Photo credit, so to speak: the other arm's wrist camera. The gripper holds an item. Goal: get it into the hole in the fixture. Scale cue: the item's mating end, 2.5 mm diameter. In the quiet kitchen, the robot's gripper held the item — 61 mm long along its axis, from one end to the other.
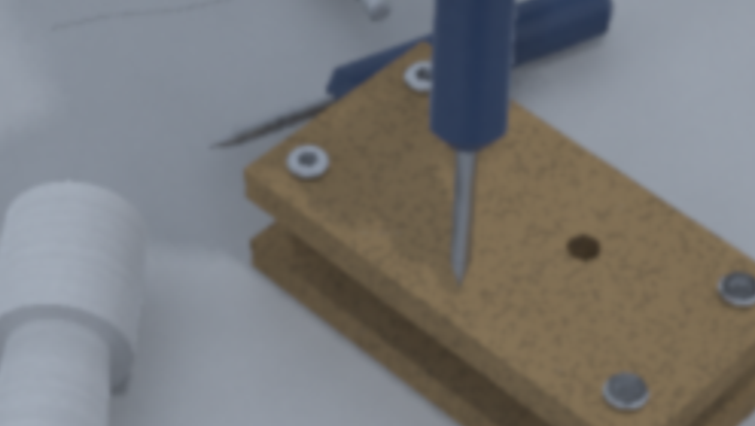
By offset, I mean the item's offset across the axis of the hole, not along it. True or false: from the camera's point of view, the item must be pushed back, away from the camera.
True
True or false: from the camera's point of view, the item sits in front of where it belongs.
True
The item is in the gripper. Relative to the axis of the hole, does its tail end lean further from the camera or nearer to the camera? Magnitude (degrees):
further, 18 deg
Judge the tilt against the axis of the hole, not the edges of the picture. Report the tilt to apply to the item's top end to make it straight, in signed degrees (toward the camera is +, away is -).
+18°
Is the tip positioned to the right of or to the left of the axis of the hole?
left
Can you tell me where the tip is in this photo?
x=459, y=287
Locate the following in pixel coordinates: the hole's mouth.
x=583, y=247
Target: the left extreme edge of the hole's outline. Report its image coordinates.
x=566, y=246
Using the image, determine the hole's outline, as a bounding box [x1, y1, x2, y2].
[566, 234, 601, 260]
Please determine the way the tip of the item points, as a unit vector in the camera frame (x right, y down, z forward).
[-0.04, 0.81, 0.59]
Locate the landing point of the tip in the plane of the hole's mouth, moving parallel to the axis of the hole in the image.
x=459, y=297
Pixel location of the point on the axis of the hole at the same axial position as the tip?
x=585, y=237
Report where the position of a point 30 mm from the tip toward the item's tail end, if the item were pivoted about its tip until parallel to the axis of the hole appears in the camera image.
x=469, y=92
